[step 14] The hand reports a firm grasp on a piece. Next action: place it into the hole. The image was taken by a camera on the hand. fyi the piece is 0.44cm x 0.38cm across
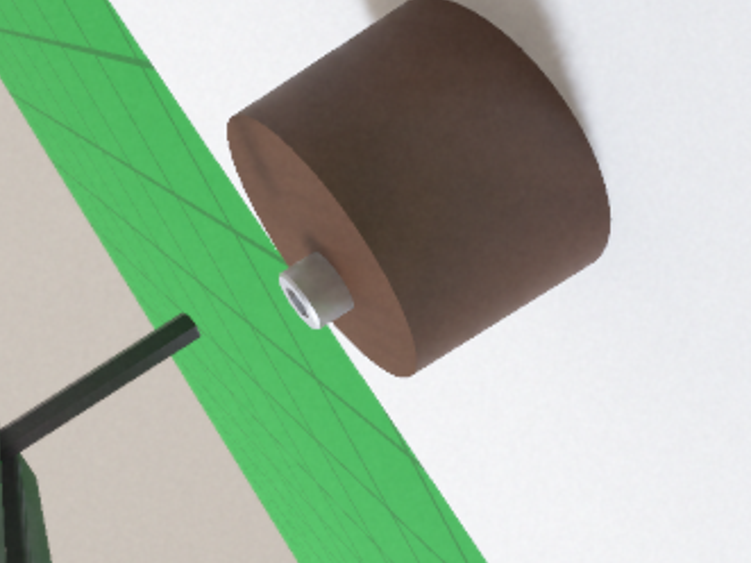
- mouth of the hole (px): x=297, y=302
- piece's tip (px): x=192, y=323
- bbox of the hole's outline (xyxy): [286, 287, 308, 318]
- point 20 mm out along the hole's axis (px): x=164, y=386

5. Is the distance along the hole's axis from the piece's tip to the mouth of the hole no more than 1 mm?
no
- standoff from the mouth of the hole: 12 mm
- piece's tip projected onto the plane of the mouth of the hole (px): x=268, y=275
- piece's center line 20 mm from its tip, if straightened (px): x=68, y=403

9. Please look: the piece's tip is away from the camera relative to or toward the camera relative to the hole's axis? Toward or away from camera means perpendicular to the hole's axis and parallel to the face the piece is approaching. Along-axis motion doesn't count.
away

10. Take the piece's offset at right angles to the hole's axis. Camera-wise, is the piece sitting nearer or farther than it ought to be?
farther

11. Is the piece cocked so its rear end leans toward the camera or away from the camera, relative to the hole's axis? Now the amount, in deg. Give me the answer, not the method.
3.9 degrees toward

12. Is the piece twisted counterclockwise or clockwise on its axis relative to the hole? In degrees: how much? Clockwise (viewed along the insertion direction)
Hard to tell from this view: probably between 9.0 degrees clockwise and 24.0 degrees counterclockwise. A closer look or another angle would help.

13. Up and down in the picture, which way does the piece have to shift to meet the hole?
Down
